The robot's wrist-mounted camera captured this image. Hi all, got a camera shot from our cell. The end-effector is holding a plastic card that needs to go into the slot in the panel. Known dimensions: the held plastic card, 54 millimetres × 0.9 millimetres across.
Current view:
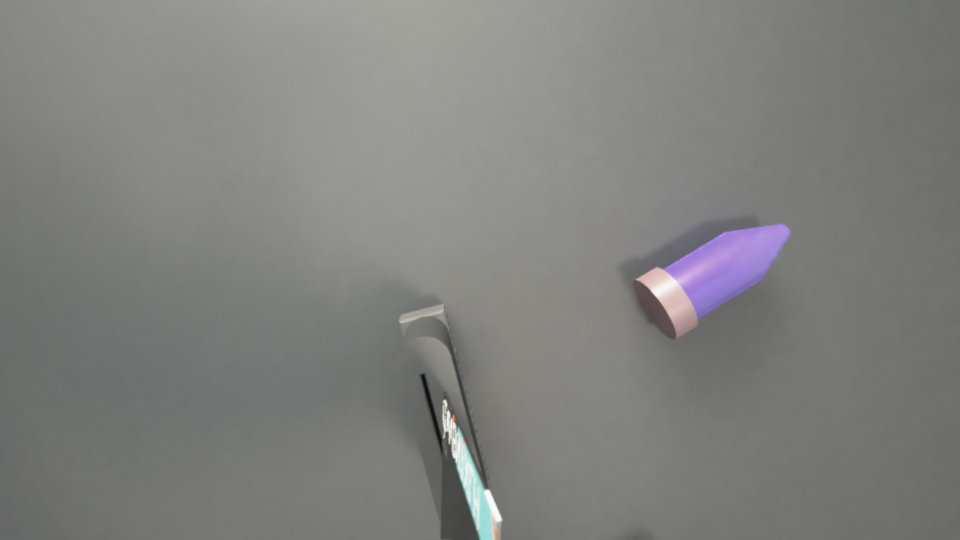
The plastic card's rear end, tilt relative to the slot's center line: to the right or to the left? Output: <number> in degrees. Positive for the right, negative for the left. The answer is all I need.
5
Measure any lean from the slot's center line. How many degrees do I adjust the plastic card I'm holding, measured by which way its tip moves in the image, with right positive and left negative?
5°
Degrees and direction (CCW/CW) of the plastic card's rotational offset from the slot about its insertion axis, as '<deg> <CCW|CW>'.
16 CW
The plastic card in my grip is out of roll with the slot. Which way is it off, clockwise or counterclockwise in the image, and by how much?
Clockwise, by 16°.
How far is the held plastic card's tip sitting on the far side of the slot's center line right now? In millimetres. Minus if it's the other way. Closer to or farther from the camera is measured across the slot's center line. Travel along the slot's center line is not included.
6.0
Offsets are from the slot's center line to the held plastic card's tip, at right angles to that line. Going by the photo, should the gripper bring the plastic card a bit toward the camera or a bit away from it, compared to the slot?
A bit toward the camera, 6.0 mm.
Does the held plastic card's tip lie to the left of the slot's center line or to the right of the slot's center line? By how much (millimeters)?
left, 0.2 mm
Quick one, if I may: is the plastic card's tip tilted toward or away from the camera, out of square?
Away
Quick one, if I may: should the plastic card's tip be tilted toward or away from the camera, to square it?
Toward
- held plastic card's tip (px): (443, 473)
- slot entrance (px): (443, 453)
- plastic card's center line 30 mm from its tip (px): (454, 517)
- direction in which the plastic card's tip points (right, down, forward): [-0.17, -0.02, 0.99]
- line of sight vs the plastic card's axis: 23°
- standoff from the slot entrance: 1.7 mm
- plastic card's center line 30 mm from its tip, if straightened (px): (444, 524)
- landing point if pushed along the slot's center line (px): (443, 470)
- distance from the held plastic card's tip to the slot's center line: 6.0 mm
